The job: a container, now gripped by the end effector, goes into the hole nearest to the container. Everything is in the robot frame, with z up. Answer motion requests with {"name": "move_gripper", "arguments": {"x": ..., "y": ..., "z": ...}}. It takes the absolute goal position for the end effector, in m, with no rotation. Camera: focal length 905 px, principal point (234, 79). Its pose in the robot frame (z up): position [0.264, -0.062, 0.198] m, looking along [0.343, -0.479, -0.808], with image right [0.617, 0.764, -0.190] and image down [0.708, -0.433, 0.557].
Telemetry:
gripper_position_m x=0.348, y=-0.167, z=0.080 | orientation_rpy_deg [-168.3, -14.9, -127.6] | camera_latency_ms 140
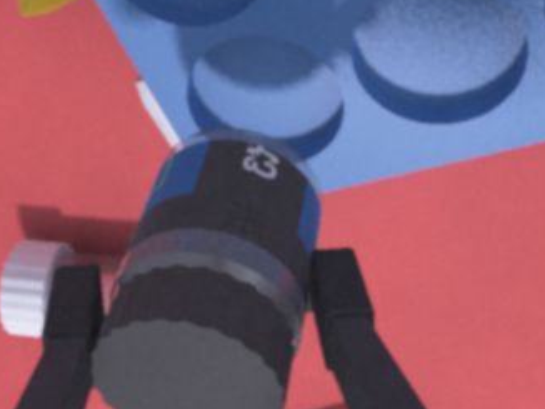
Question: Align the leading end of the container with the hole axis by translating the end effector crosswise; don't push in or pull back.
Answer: {"name": "move_gripper", "arguments": {"x": 0.347, "y": -0.166, "z": 0.080}}
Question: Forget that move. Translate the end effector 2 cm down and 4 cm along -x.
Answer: {"name": "move_gripper", "arguments": {"x": 0.308, "y": -0.167, "z": 0.060}}
